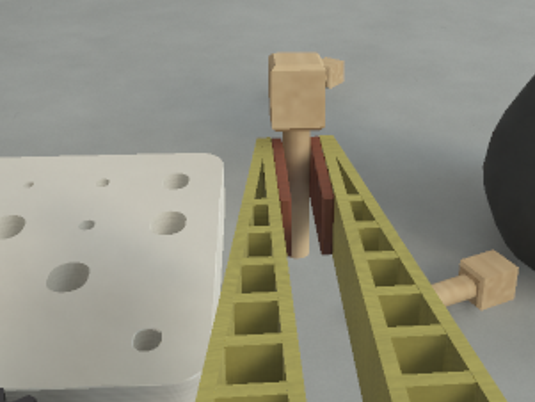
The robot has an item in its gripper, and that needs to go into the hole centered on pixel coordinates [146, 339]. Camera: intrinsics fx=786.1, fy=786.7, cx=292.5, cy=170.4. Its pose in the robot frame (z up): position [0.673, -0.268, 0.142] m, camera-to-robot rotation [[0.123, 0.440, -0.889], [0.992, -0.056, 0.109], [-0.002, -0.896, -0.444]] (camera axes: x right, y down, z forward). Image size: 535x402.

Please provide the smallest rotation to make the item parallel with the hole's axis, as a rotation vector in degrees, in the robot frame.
[0, 2, 0]

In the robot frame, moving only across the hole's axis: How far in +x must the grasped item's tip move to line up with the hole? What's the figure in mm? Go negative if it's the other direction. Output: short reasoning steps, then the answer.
Move right ≈ -37.2 mm, along [0.01, 1.00, 0.00]
Move away from the camera ≈ 2.4 mm, along [-1.00, 0.01, 0.00]
x: -37.2 × 0.01 + 2.4 × -1.0 = -2.8 mm
Final answer: -2.8

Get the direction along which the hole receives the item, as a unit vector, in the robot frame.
[0.00, 0.00, -1.00]

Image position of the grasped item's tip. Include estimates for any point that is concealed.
[296, 249]

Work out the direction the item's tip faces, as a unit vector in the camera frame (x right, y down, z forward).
[0.00, 0.91, 0.41]

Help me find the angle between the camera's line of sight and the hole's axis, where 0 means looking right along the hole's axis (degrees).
52°

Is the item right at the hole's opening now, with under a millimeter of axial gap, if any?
No

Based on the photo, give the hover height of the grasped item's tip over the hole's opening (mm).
24.9 mm

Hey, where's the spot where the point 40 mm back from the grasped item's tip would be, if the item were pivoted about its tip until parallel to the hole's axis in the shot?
[296, 91]

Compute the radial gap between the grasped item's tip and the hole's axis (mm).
37.3 mm
